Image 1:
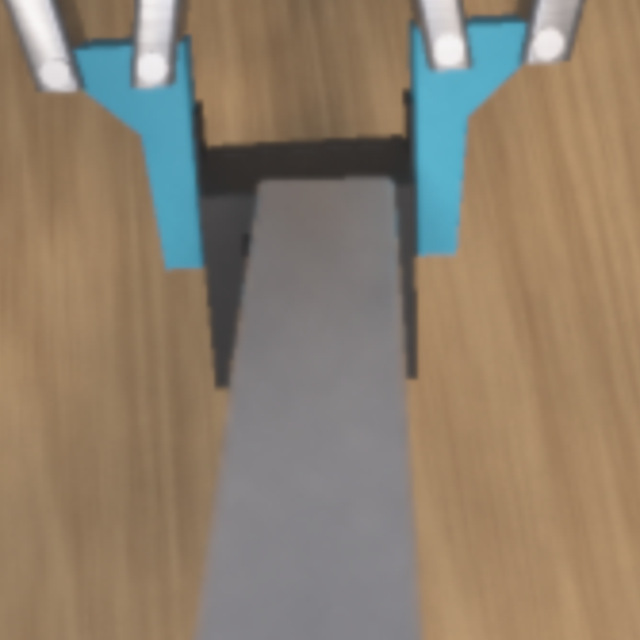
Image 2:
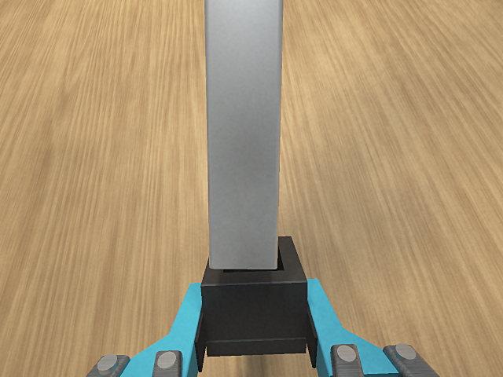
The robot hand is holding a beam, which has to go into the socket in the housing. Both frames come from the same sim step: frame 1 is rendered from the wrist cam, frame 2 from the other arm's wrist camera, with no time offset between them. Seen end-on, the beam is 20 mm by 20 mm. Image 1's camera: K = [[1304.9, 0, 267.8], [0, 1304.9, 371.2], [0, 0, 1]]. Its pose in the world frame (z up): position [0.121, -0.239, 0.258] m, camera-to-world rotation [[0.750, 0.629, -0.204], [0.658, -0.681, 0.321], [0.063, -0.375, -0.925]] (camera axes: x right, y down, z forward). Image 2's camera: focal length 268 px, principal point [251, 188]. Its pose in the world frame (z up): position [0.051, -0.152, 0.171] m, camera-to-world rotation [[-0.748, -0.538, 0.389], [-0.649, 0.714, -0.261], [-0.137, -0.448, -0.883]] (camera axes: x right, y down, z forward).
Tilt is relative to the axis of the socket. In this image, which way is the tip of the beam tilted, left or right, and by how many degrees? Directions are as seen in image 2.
Left, 2 degrees
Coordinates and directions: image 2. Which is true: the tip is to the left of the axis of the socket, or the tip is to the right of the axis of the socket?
Left
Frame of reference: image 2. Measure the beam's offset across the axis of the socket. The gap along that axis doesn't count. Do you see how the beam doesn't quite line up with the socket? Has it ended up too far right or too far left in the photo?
It's ended up too far left.
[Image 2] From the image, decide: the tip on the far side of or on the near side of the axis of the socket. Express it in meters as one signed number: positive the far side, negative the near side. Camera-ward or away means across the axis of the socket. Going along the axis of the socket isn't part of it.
-0.0107
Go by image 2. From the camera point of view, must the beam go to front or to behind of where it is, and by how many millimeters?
To behind, 10.7 mm
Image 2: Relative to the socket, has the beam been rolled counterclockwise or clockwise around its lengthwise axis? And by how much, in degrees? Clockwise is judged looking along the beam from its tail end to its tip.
1° clockwise
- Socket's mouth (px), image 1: [311, 291]
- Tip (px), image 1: [327, 241]
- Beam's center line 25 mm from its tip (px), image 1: [324, 324]
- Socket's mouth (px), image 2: [253, 256]
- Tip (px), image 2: [244, 255]
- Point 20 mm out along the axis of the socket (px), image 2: [251, 204]
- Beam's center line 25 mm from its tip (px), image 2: [244, 178]
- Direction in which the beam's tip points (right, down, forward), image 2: [-0.01, 0.99, 0.15]
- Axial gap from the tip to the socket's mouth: 0.0065 m
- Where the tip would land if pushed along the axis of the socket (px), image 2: [245, 272]
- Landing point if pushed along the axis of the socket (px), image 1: [326, 226]
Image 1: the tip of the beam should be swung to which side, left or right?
left
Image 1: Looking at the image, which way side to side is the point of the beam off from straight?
Right
